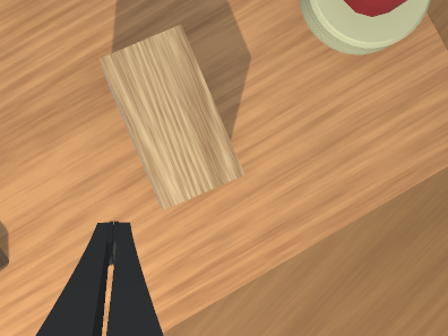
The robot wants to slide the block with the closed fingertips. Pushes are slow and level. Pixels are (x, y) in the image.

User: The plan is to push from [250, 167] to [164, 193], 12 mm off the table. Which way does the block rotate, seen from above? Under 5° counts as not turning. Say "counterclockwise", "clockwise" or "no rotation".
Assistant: clockwise

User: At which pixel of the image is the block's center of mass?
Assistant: [168, 125]

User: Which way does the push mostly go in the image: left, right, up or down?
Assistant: left
